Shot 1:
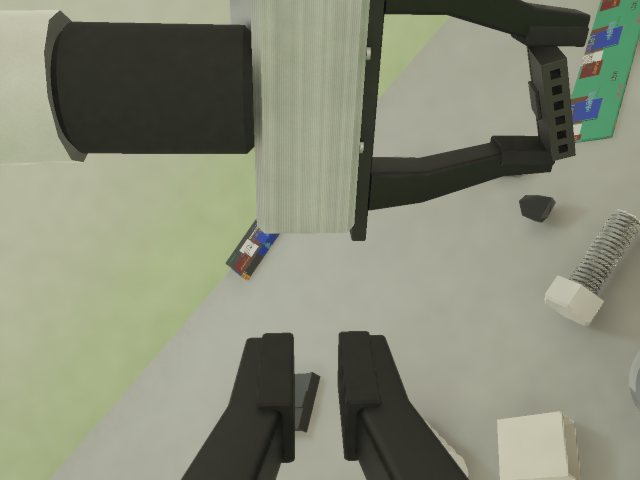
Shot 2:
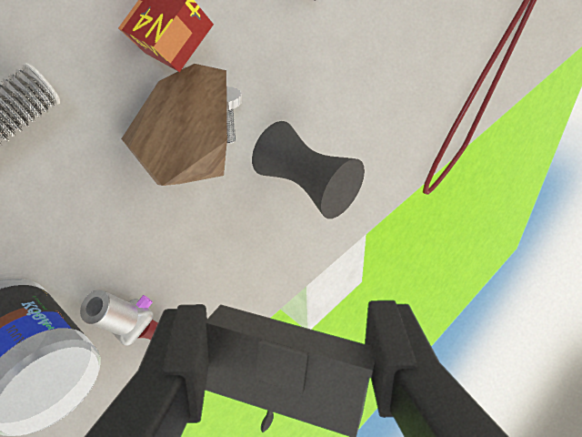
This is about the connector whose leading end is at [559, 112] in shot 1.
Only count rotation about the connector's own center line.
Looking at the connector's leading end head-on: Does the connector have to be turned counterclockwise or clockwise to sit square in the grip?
clockwise

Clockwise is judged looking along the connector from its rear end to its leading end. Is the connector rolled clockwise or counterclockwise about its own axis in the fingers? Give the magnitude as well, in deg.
clockwise, 20 degrees

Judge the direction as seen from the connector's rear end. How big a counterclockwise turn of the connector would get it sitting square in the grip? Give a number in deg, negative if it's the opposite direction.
20
